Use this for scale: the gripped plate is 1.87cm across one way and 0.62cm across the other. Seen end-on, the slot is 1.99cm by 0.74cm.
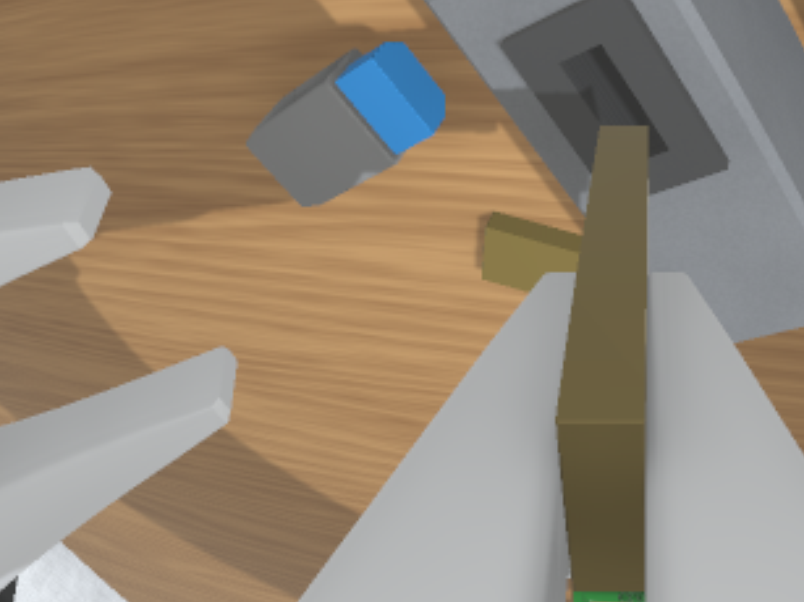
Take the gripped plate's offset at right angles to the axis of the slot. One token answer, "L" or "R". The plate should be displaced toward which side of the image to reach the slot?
L

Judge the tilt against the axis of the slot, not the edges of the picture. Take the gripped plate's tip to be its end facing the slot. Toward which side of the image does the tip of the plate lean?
Left

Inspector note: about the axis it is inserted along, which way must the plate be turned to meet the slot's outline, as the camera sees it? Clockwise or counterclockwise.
counterclockwise

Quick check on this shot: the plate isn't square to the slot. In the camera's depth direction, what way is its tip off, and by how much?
Away from the camera, 17°

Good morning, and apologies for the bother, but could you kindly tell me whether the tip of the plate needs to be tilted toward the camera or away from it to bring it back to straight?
Toward

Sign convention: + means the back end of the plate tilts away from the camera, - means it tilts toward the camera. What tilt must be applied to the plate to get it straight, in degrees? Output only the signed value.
+17

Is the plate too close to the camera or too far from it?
Too far
